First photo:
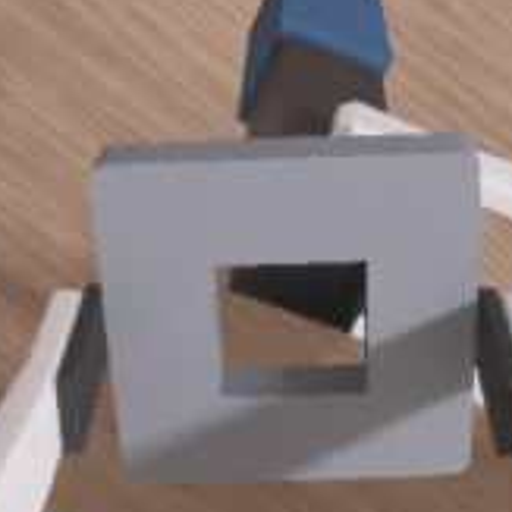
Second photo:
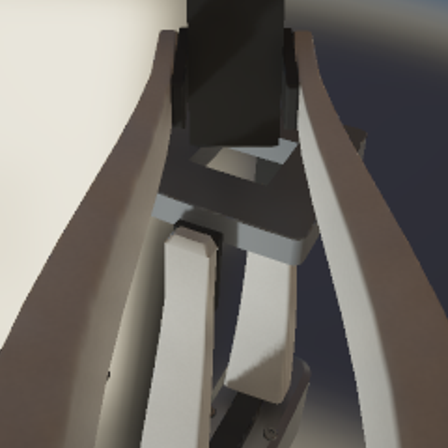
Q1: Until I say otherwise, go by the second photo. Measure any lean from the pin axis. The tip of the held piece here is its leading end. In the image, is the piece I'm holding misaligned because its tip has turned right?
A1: Yes
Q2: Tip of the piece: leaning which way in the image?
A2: Right
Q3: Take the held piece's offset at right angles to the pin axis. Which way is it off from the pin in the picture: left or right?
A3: Right
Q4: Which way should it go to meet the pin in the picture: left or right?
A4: Left
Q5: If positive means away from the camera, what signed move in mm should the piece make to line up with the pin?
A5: -2.3 mm
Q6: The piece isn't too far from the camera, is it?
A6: Yes, it is.
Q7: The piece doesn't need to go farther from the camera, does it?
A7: No, it doesn't.
